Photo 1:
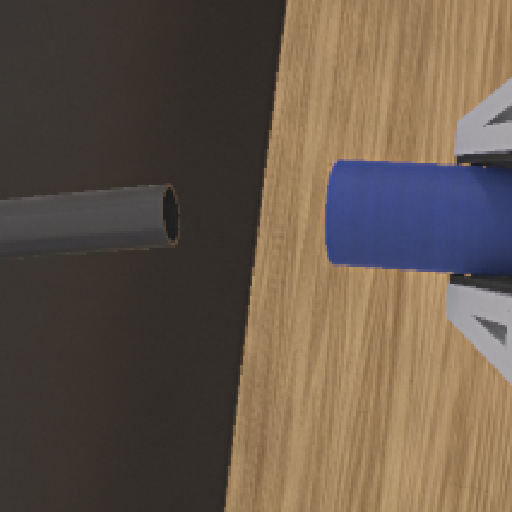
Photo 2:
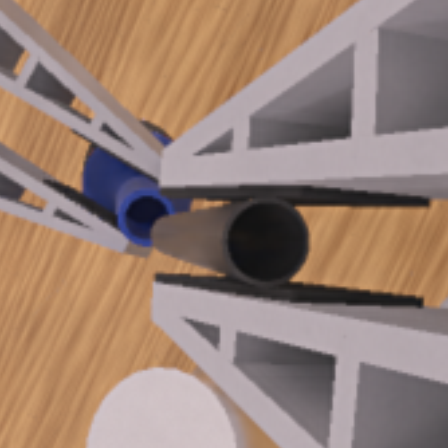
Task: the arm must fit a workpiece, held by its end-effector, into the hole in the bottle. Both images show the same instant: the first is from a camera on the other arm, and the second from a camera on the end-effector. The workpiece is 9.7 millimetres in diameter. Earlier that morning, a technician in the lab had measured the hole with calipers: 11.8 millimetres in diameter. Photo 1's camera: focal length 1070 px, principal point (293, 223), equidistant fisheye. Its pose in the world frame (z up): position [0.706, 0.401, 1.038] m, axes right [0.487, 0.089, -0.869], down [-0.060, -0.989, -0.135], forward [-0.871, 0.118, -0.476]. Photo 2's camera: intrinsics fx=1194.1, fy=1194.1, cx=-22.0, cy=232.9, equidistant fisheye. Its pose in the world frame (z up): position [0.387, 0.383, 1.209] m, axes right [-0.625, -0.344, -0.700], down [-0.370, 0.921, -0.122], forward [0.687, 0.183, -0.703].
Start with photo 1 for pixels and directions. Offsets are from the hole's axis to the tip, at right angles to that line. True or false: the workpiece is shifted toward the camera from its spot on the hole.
False
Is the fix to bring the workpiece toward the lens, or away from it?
Toward the lens, 4 mm.
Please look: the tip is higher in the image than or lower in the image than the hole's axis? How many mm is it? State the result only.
lower, 2 mm
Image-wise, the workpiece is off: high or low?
Low
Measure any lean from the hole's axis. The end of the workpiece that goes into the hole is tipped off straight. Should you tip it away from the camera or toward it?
toward
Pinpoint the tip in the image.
(171, 215)
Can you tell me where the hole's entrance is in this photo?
(334, 212)
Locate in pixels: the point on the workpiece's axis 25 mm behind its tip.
(23, 227)
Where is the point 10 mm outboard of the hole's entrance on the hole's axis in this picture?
(268, 208)
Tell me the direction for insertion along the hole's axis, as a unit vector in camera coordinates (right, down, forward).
[0.97, 0.06, -0.23]
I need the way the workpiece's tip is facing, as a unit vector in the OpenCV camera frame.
[0.98, -0.08, -0.16]
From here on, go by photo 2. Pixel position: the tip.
(170, 235)
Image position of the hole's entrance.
(147, 217)
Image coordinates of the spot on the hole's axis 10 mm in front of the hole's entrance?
(148, 223)
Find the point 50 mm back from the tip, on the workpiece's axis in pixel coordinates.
(186, 236)
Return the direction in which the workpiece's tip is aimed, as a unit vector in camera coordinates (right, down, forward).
[0.10, 0.00, 1.00]
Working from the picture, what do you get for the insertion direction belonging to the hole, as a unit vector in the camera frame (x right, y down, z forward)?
[0.10, -0.16, 0.98]
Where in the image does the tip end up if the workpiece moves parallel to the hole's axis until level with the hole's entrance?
(164, 219)
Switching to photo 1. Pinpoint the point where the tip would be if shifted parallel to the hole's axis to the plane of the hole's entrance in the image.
(339, 225)
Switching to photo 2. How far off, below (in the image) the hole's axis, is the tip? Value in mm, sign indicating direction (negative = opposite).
0
